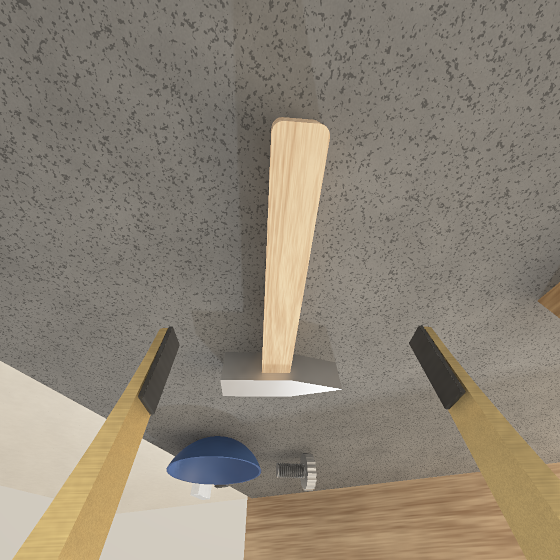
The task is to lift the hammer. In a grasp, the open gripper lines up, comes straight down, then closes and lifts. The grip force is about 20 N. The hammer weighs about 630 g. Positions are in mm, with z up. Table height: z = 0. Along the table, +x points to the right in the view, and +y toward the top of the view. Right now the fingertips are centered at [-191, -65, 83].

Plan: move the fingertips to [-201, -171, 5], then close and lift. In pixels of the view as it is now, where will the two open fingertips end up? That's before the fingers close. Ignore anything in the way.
[223, 344] and [323, 343]

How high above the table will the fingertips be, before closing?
5 mm

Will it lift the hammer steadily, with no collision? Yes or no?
Yes

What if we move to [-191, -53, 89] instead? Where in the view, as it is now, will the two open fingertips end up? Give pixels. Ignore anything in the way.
[161, 325] and [433, 324]

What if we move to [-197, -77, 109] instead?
[143, 424] and [420, 418]

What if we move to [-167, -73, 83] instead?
[242, 346] and [463, 345]

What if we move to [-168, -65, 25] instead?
[248, 254] and [405, 255]
